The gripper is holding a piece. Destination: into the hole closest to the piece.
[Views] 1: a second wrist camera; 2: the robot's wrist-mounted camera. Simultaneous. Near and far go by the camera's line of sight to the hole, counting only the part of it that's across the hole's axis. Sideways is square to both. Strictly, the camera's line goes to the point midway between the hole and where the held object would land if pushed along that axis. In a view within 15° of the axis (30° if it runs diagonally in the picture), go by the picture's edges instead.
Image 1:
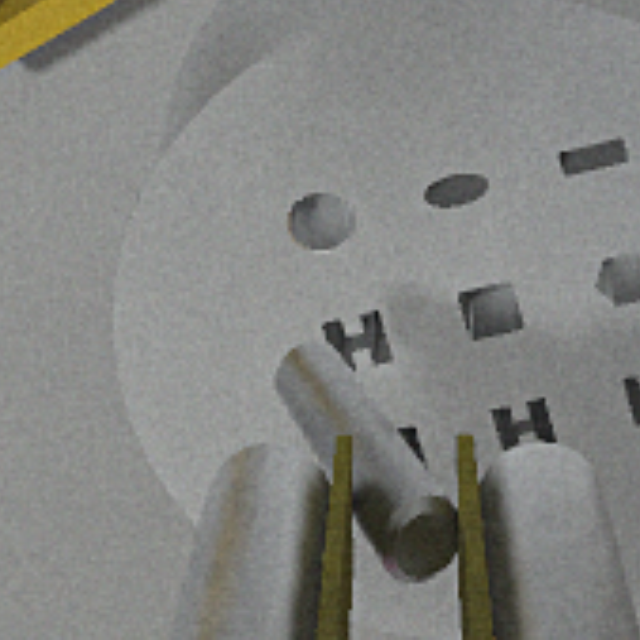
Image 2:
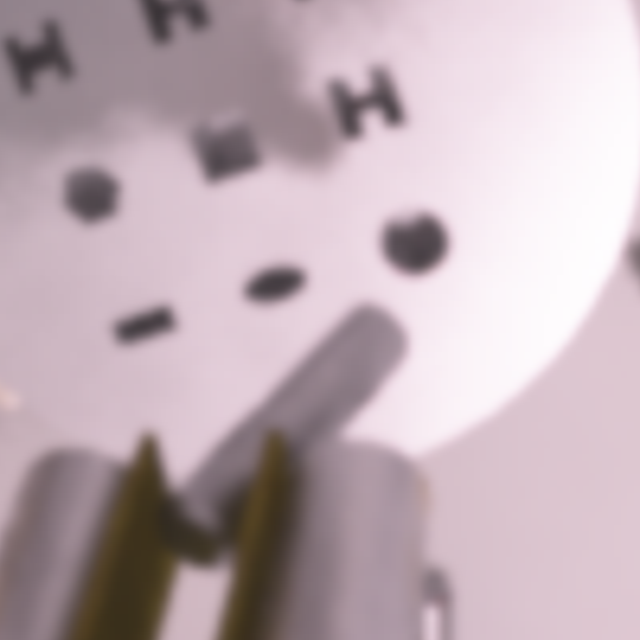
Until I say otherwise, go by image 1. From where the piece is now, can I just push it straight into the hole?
Not yet. Swing the piece's rear end 19.5° left and 12.7° away from the camera, pivoting on its tip. Then push it straight in.

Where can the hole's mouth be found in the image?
(320,223)

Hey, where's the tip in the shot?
(307,373)

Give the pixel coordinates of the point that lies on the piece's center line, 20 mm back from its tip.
(369,464)

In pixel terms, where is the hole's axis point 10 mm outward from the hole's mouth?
(316,268)

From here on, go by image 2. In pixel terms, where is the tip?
(379,332)

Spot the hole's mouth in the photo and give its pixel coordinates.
(414,243)

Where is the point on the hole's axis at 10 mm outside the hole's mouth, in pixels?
(404,269)

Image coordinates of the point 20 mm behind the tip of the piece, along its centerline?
(276,445)

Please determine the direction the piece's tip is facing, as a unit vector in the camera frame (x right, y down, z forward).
[0.34, -0.59, 0.73]

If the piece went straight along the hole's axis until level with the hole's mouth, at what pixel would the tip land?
(413,242)

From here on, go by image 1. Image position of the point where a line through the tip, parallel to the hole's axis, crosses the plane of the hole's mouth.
(321,223)
